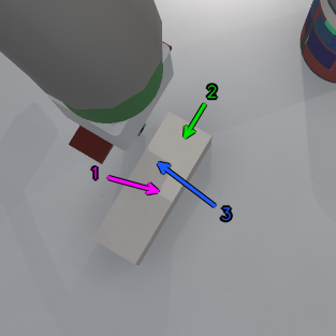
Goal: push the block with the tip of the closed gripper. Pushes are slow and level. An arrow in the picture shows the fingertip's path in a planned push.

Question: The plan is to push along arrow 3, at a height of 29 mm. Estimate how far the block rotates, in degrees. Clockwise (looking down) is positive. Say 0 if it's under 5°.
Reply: -26

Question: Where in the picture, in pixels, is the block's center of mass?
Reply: (153, 189)
